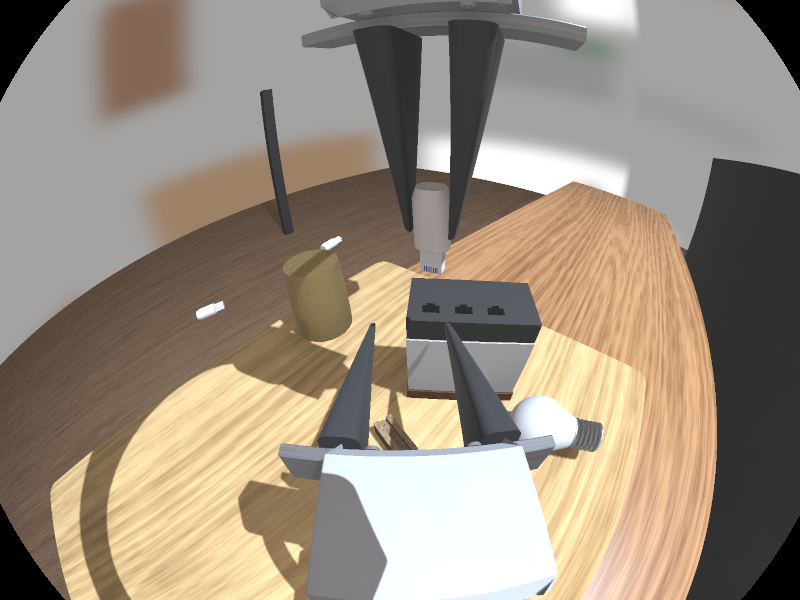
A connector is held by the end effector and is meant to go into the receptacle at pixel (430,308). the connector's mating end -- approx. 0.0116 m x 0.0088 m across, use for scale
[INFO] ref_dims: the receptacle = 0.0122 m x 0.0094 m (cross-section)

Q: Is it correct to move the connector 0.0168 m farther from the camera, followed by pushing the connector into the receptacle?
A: Not yet. Turn the connector 16.8° counterclockwise, as seen from its tail end. Then make that move, and push it straight in.

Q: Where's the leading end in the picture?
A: [432, 269]

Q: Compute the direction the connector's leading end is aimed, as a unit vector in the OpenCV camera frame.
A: [0.07, 0.72, 0.68]

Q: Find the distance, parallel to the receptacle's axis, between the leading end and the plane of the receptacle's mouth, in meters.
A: 0.0447 m

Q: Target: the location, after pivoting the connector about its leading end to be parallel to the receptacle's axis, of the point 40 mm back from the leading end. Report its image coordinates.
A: [434, 199]

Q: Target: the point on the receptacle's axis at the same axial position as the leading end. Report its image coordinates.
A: [432, 253]

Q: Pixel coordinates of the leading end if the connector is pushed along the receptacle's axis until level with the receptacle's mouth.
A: [430, 326]
